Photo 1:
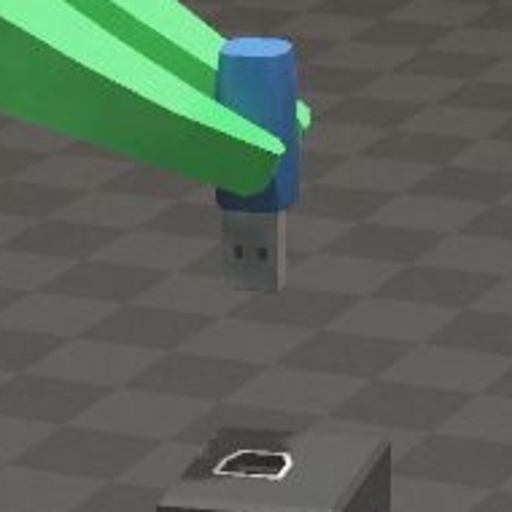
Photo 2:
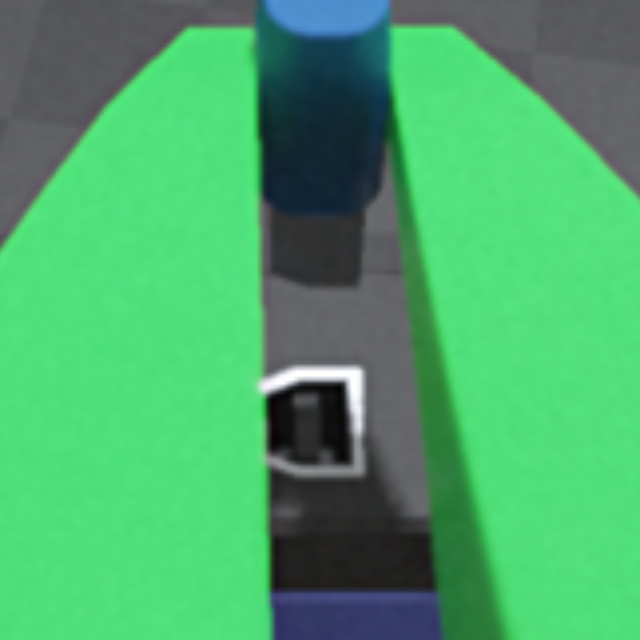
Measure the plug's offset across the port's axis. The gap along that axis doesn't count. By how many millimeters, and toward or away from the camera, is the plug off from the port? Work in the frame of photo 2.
1.2 mm away from the camera.
